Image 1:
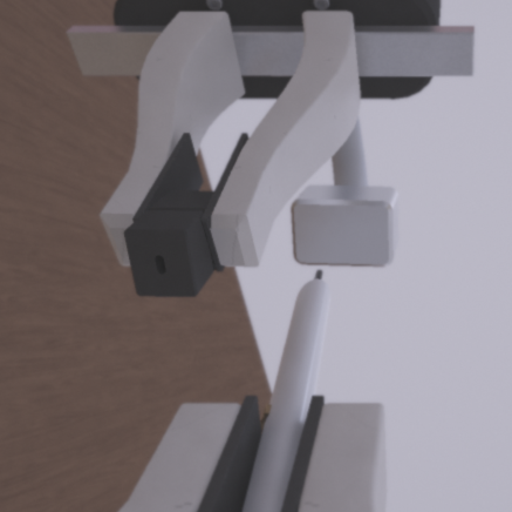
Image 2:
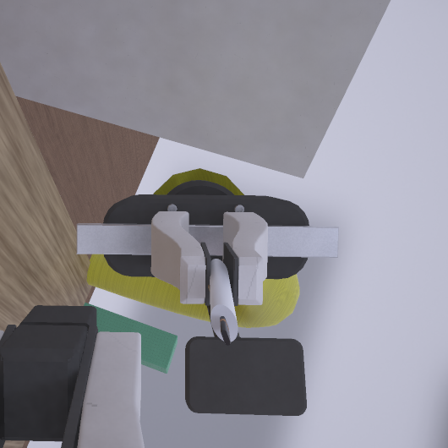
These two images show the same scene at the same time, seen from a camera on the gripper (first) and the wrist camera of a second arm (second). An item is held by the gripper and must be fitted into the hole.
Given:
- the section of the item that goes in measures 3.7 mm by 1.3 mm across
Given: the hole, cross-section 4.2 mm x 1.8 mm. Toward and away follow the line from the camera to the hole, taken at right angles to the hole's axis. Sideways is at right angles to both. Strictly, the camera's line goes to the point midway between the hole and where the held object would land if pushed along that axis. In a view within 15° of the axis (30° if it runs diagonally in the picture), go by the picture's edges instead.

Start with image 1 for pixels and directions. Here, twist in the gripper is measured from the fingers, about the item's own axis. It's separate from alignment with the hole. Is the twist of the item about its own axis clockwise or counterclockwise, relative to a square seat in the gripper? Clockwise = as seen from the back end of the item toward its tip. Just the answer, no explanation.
Clockwise
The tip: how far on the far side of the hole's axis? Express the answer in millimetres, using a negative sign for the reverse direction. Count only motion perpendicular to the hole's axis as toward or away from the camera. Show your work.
Image 1: tip at [317, 277], hole at [160, 264]
Image 2: tip at [225, 337], hole at [65, 341]
Let g be the gap along the axis, d the offset away from image 1's camera, and s the offset to the right in image 1
s ≈ 26.8 mm
In image 1 it looks -15.8 mm out along the axis: 0.58 g + 0.8 d - 0.13 s = -15.8
In image 2 it looks 30.7 mm across the axis (right is positive): -0.88 d + 0.48 s = 30.7
Solving: g = 6.7 mm, d = -20.3 mm
Answer: -20.3
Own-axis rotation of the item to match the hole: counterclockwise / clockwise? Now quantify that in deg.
22 deg counterclockwise
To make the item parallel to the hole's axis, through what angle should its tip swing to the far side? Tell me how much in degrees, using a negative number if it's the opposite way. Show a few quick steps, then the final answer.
Tip at [317, 277]
50 mm back along its center line: [279, 464]
If it were straight, that would be at [240, 465]
The difference has a component of 17.9 px to the near side
At about 6.33 px/mm, that's 17.9 / 6.33 = 2.8 mm
Its back end leans asin(2.8 / 50) = 3° that way, so its tip points to the far side
Answer: -3
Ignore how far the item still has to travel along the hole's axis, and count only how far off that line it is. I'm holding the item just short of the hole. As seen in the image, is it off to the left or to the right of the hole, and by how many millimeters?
To the right, 26.8 mm
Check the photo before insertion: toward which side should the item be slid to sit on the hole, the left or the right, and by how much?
The left, 26.8 mm
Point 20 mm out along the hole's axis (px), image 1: [114, 316]
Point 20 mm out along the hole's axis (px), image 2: [81, 311]
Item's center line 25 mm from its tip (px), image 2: [222, 303]
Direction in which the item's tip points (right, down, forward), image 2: [-0.11, 0.09, -0.99]
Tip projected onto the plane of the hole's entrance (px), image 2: [230, 350]
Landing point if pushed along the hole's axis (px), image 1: [324, 261]
